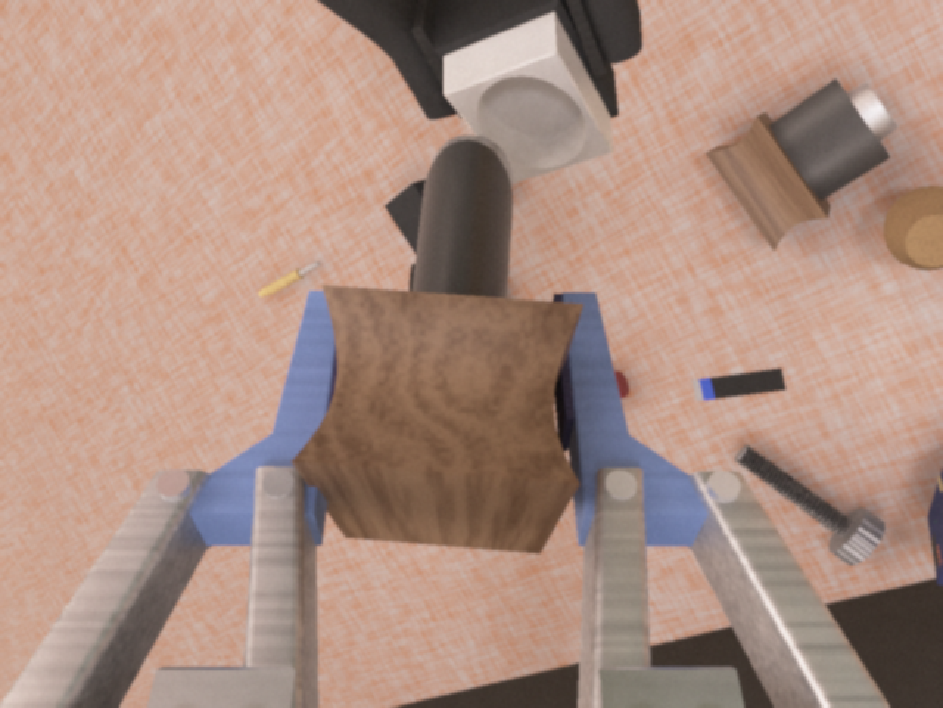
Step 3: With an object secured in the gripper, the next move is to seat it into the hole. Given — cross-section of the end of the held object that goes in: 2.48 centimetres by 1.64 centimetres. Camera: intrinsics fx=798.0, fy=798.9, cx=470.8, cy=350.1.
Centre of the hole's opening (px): [532, 125]
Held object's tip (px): [471, 173]
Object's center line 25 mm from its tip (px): [461, 284]
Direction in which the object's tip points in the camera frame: [0.08, -0.91, 0.40]
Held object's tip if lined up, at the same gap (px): [534, 160]
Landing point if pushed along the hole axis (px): [471, 139]
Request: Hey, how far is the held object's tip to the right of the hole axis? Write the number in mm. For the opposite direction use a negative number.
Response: -12.3
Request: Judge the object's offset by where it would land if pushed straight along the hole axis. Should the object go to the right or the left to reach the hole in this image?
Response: The right
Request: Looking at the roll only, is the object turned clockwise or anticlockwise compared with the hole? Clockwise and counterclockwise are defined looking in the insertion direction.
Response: Clockwise
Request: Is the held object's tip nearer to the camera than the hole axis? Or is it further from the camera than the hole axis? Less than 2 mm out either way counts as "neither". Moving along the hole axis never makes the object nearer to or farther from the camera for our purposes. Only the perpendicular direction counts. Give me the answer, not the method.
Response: Further
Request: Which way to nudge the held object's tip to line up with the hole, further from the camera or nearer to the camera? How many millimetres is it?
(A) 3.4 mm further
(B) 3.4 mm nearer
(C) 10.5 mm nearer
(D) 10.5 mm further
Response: B
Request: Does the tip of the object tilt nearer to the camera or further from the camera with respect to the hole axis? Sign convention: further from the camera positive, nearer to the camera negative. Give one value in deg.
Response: -1
